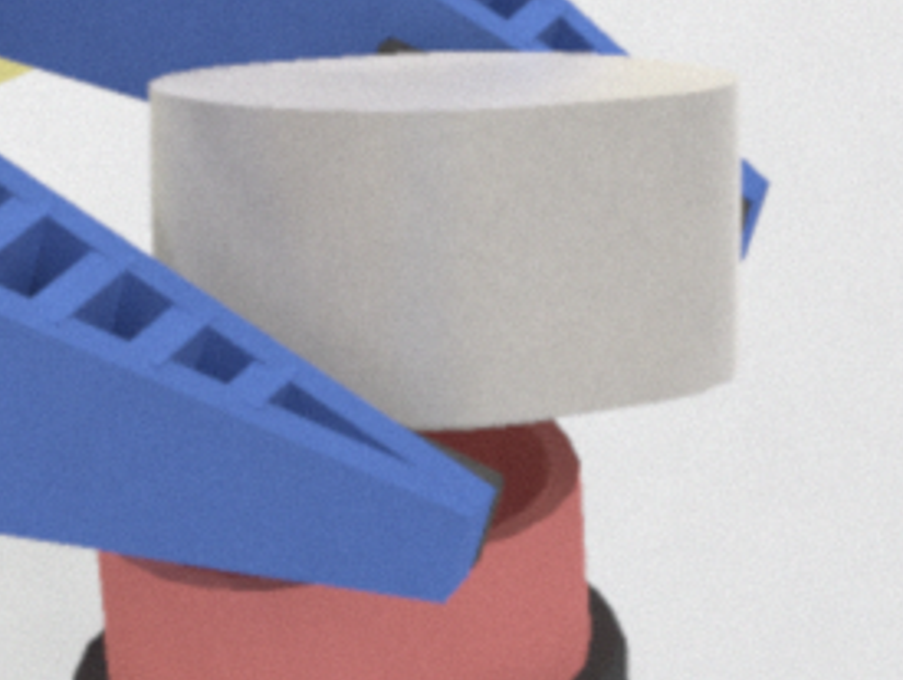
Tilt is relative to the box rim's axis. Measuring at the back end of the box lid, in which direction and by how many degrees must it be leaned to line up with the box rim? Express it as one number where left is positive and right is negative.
+4°
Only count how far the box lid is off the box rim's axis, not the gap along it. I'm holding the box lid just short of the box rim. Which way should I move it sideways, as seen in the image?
Left.
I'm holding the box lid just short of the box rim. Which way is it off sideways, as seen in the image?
Right.
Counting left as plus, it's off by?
-8 mm
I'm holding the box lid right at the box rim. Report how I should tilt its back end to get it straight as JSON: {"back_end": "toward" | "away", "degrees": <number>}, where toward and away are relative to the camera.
{"back_end": "toward", "degrees": 16}
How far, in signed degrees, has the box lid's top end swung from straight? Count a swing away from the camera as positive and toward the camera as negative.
+16°
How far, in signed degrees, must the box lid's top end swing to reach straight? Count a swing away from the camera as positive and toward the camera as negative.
-16°
